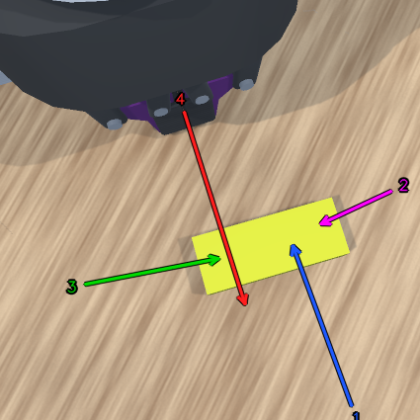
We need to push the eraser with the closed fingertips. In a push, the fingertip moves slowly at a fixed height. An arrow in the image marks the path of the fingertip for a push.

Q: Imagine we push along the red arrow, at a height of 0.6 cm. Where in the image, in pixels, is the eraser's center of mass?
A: (269, 247)

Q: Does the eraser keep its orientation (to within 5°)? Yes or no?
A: No
